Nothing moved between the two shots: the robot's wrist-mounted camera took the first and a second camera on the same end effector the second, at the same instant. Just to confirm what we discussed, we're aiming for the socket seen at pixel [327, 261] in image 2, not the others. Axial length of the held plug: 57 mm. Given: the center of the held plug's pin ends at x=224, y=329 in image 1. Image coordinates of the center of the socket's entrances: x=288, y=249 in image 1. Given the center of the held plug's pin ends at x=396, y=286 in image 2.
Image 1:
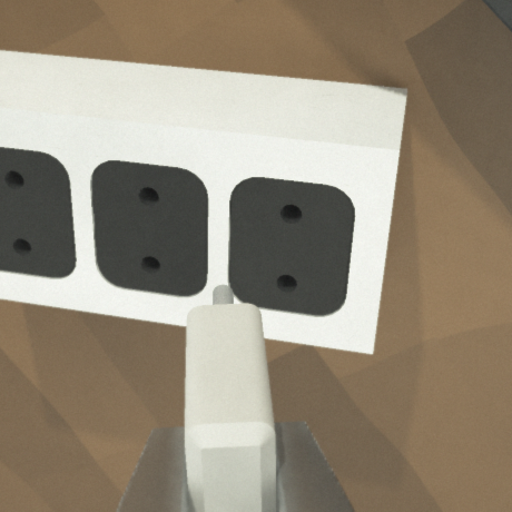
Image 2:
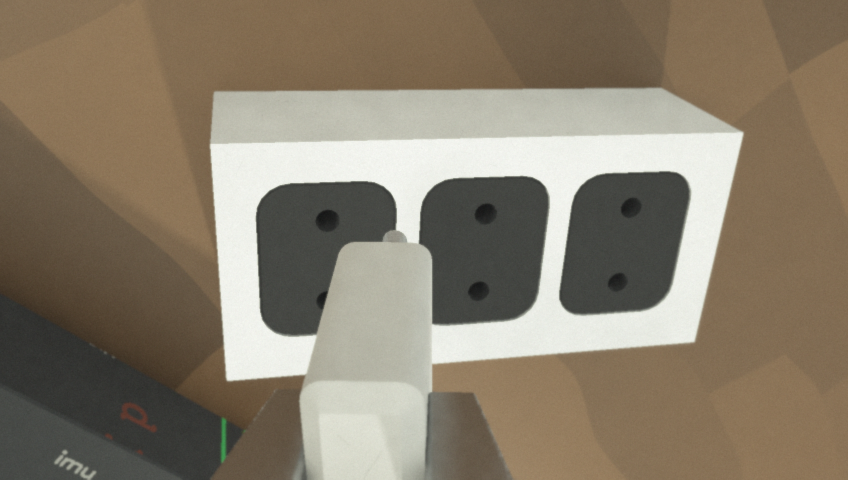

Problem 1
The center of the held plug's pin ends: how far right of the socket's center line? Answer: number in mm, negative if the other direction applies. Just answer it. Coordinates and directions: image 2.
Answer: 11
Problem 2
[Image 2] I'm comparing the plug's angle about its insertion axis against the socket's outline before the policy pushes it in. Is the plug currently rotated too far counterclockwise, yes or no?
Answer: Yes.
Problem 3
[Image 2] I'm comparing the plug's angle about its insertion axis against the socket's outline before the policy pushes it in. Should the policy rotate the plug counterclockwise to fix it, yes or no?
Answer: No.
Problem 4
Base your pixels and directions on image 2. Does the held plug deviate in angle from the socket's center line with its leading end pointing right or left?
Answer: right
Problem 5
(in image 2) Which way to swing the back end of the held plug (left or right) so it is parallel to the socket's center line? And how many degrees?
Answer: right, 14°
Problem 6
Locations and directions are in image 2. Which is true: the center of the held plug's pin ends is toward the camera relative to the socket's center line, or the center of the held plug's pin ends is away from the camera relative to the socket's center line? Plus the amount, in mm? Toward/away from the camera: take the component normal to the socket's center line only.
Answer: toward, 4 mm
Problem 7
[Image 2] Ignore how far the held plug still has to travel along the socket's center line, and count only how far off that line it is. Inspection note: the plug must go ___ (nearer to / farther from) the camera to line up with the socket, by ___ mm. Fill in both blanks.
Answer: Farther from, 4 mm
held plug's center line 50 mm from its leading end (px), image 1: x=232, y=498
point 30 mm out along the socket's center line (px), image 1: x=265, y=322
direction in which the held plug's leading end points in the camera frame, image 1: [-0.03, -0.49, 0.87]
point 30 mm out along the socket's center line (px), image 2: x=346, y=338
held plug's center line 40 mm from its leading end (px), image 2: x=377, y=434
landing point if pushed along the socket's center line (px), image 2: x=374, y=229
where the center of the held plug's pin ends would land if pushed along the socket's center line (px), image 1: x=247, y=269
